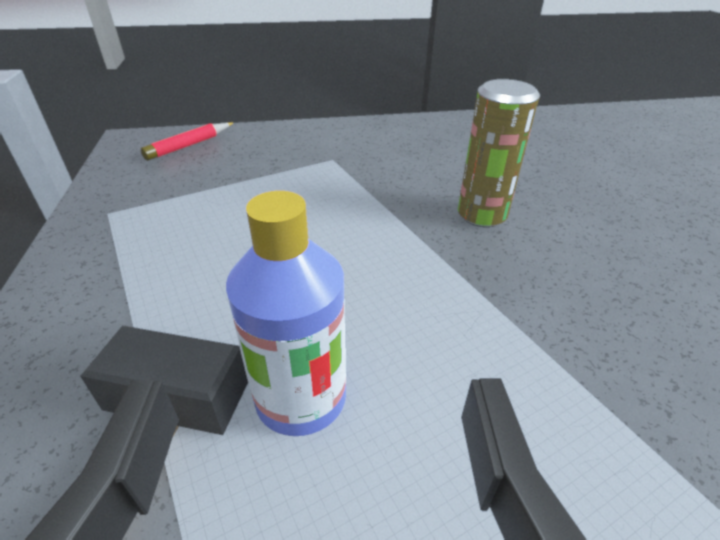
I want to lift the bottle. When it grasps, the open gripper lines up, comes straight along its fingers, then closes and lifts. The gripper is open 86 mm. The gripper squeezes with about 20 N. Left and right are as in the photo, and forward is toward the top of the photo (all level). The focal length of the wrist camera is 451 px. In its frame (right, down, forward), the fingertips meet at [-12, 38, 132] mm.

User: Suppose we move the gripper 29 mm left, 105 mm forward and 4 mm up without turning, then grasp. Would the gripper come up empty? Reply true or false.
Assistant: false

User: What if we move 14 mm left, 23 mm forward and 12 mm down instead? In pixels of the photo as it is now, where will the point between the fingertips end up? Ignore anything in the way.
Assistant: [286, 363]

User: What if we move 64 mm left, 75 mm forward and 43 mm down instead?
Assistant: [201, 316]

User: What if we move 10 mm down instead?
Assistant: [320, 417]

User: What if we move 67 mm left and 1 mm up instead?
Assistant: [87, 397]
